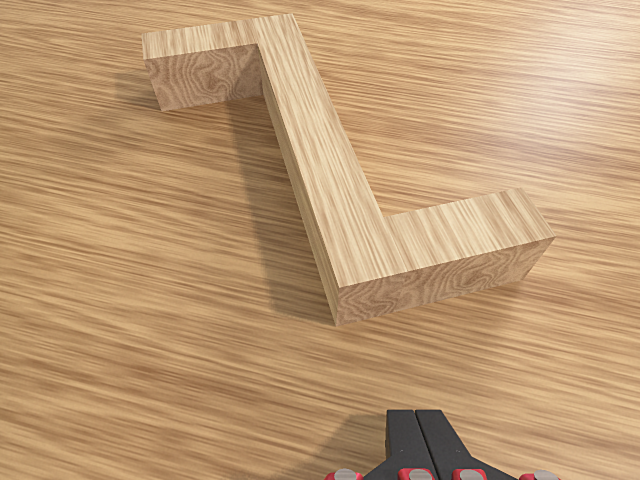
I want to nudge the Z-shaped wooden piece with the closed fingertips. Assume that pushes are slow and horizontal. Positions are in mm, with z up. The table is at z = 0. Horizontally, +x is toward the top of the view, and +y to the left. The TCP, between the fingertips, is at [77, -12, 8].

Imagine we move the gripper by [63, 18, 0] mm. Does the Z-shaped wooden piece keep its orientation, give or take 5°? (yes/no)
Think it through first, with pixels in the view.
The push goes from [413, 428] to [339, 236].
In the view, it goes mostly up.
The center of mass is at [310, 142]. Projected to the push's height, it's at [310, 151].
The push's line passes through the center of mass.
Pushing up, through the center of mass, slides it with almost no turn.
Answer: yes
